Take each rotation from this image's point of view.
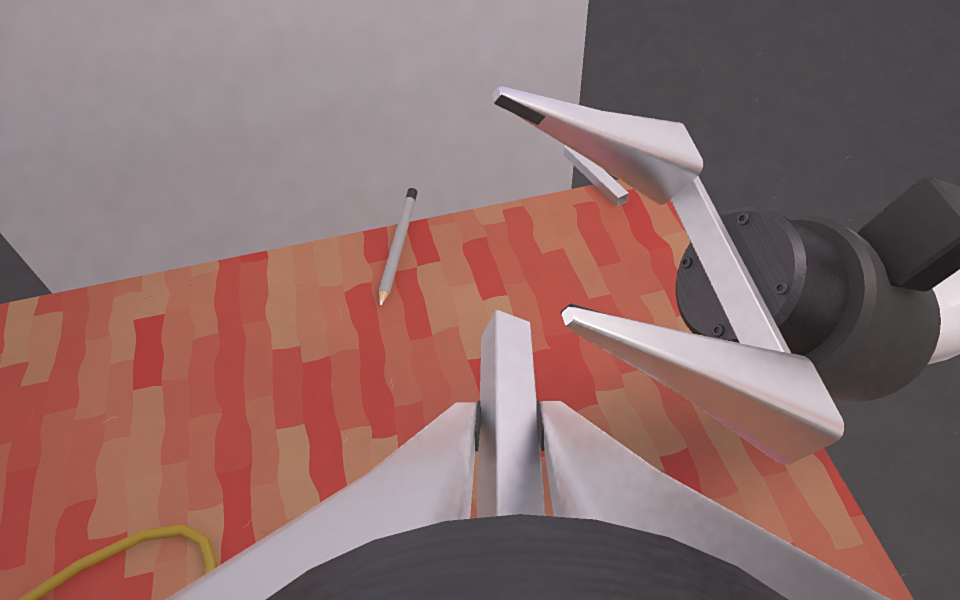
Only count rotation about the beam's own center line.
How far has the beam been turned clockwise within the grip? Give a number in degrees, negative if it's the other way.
25

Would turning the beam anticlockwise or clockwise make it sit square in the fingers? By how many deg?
25° anticlockwise
